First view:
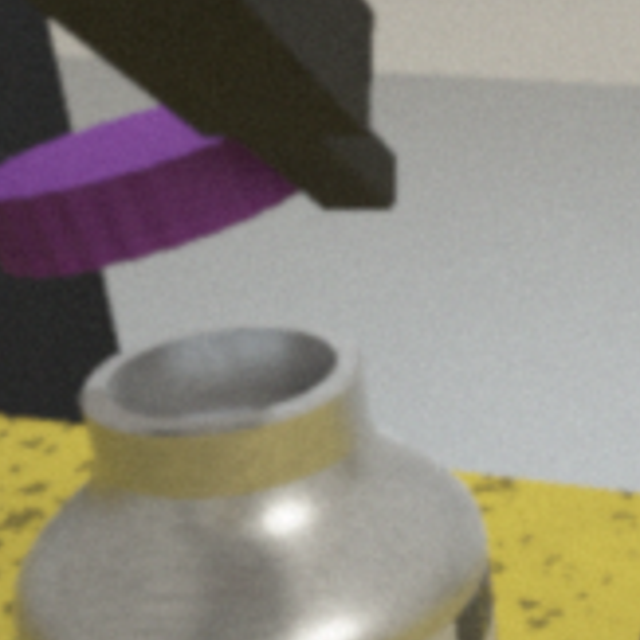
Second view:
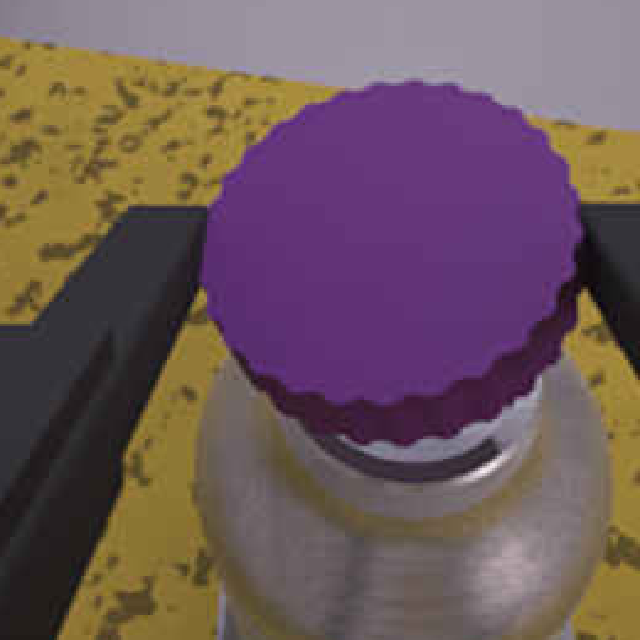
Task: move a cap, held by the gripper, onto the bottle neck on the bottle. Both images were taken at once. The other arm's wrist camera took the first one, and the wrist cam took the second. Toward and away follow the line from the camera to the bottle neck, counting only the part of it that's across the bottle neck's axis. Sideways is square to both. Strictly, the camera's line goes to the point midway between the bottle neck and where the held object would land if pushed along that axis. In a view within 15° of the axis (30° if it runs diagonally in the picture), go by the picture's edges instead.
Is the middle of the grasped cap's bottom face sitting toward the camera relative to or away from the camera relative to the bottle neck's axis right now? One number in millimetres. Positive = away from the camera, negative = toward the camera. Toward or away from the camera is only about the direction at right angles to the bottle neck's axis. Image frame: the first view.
-2.3

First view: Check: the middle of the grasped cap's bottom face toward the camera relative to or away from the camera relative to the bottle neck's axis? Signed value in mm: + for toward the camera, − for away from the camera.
2.3

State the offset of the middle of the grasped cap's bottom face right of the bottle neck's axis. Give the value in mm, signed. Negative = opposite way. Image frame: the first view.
-4.5

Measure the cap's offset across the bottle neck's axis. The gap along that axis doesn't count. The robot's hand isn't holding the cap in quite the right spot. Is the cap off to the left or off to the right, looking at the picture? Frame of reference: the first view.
It's off to the left.

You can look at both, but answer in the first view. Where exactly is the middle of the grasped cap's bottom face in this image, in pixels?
[168, 211]

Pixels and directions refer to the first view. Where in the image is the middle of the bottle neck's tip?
[224, 370]

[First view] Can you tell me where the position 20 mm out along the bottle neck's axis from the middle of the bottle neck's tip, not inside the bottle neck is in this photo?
[206, 272]

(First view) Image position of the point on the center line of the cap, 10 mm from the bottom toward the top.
[145, 157]

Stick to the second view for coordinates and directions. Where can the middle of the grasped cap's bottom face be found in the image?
[397, 269]

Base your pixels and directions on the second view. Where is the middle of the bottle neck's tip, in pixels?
[408, 351]

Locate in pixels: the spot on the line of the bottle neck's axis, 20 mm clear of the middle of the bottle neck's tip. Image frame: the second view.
[413, 293]

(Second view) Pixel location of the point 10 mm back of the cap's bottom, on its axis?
[385, 233]

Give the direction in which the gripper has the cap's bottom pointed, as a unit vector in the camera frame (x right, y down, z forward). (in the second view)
[0.24, 0.67, 0.70]

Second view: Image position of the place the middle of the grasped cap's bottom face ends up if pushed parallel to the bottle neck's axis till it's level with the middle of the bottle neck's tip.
[392, 370]

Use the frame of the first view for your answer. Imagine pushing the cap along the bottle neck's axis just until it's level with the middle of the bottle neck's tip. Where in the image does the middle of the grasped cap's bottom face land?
[200, 379]

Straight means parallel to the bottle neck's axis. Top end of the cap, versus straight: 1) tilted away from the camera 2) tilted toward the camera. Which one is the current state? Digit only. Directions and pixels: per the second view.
2

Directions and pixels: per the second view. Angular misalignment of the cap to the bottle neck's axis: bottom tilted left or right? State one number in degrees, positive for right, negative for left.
12

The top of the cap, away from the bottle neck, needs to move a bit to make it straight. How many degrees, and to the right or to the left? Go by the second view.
12° to the right
